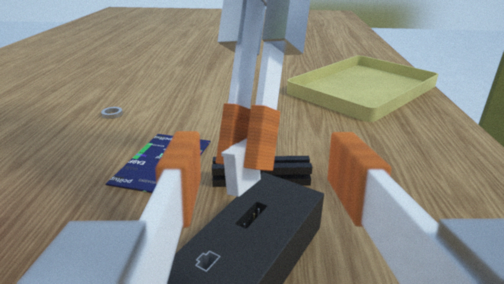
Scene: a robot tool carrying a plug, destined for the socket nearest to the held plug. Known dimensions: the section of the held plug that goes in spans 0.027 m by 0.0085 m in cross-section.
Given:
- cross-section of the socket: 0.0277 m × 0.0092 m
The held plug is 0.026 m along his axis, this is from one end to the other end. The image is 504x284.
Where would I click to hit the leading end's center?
[244, 186]
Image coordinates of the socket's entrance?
[251, 214]
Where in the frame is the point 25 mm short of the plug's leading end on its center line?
[241, 147]
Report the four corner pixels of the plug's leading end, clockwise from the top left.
[226, 194], [249, 177], [261, 179], [238, 197]
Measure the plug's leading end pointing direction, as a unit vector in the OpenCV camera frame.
[0.07, 0.95, 0.30]
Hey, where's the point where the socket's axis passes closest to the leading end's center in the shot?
[252, 178]
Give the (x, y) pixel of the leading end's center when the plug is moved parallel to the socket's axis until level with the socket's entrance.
[244, 223]
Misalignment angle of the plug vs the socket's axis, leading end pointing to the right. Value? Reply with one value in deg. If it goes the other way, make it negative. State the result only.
4
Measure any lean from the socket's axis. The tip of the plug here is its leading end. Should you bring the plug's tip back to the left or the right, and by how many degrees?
The left, 4°
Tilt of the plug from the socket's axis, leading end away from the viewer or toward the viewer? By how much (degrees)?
toward, 11°
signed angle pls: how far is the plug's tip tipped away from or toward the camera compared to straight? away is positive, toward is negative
-11°
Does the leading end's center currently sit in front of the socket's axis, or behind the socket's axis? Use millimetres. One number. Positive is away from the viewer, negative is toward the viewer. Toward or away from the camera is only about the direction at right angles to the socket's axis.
-8.8
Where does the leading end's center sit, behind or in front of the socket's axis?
in front
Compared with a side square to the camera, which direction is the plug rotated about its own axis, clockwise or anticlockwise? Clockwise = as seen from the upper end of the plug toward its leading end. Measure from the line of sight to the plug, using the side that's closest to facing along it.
clockwise
